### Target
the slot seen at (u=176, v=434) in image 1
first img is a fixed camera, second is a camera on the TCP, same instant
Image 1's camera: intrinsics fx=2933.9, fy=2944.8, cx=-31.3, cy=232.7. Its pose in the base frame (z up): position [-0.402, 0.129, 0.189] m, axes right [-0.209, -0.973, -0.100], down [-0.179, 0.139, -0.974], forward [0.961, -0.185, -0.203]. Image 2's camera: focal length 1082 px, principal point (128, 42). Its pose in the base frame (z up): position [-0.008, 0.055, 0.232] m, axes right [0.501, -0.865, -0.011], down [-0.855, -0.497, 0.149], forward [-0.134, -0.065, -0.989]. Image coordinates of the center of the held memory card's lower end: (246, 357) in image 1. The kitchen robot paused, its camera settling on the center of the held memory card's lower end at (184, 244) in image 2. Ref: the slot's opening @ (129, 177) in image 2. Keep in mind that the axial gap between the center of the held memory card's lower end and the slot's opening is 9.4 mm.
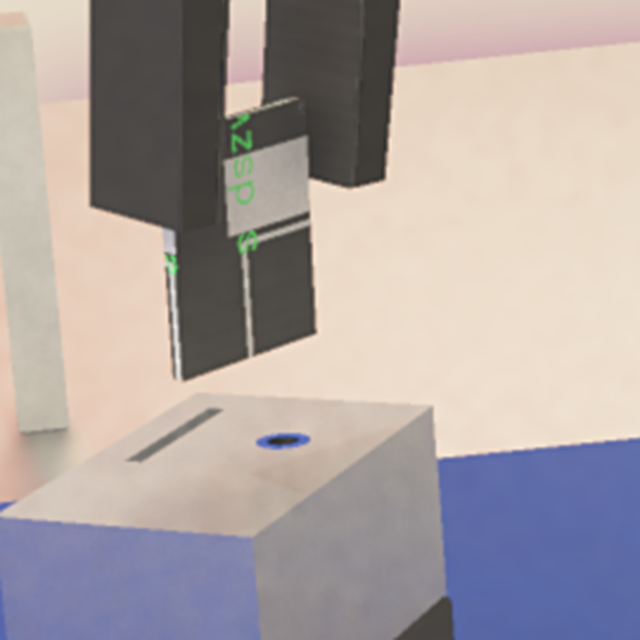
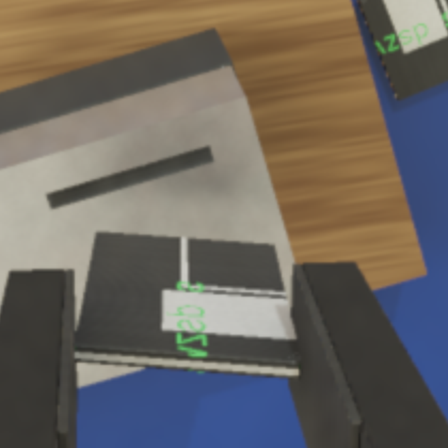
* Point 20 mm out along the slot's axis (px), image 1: (162, 284)
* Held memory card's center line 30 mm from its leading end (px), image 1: (232, 131)
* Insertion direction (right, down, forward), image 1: [0.10, 0.97, 0.20]
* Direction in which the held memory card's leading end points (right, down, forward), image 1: [0.08, 0.96, 0.27]
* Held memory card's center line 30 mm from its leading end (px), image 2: (186, 353)
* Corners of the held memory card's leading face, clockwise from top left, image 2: (95, 230), (274, 243), (273, 258), (95, 245)
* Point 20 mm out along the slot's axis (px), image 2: (128, 221)
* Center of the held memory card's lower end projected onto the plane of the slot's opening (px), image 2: (181, 222)
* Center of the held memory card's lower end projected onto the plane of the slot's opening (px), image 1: (252, 426)

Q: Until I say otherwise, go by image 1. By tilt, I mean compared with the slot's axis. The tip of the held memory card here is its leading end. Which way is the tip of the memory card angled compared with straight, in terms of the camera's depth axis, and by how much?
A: Away from the camera, 3.8°

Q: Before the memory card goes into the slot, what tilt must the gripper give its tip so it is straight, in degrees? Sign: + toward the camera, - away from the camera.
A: +3.8°

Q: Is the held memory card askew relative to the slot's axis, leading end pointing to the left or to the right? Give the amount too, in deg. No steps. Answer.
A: Left, 1.1°

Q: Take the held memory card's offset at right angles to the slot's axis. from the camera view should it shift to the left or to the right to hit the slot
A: to the left

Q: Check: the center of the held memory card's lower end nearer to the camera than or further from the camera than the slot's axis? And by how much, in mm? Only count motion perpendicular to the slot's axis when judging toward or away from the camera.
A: Further, 0.7 mm

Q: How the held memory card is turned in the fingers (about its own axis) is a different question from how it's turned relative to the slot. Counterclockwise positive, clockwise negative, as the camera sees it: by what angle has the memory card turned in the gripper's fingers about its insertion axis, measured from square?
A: -4.2°

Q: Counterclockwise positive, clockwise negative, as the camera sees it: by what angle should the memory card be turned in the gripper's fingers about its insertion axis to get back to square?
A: 4.2°

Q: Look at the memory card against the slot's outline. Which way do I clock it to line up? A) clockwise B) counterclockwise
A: B

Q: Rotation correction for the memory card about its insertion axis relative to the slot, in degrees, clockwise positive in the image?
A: -20.6

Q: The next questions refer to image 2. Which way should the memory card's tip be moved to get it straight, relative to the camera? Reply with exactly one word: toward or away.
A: away

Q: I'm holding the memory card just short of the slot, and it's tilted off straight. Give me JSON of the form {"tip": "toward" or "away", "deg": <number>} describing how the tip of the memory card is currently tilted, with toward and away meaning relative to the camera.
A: {"tip": "toward", "deg": 3.4}
